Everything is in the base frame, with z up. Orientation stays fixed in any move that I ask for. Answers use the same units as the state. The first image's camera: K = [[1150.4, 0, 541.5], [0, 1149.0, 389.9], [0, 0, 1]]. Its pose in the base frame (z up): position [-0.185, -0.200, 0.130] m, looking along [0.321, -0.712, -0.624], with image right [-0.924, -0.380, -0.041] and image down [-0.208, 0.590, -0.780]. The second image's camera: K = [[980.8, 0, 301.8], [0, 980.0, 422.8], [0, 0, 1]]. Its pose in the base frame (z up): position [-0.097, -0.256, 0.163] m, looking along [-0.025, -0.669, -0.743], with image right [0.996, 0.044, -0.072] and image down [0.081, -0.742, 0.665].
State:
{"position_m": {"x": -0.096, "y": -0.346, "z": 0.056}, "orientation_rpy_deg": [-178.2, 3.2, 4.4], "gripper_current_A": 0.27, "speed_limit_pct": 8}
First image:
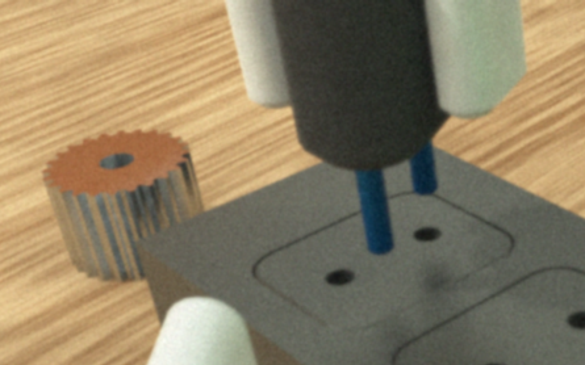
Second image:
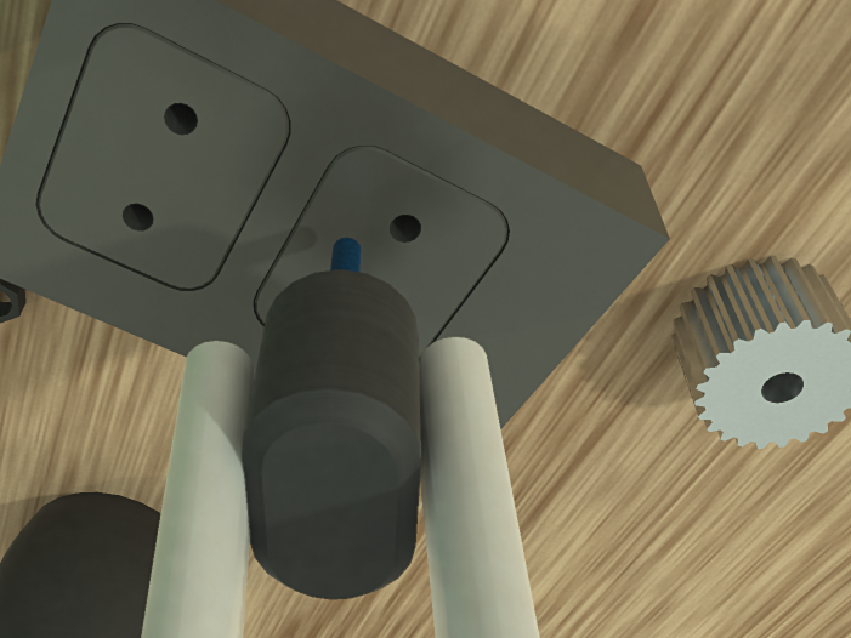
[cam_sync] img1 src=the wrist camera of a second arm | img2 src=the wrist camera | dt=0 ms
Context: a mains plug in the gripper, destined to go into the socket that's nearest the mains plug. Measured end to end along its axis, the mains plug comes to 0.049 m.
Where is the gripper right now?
{"x": -0.096, "y": -0.346, "z": 0.056}

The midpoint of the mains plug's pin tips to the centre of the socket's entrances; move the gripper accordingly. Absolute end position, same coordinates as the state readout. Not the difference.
{"x": -0.091, "y": -0.345, "z": 0.048}

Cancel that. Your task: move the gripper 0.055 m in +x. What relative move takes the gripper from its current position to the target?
{"x": 0.055, "y": 0.000, "z": 0.000}
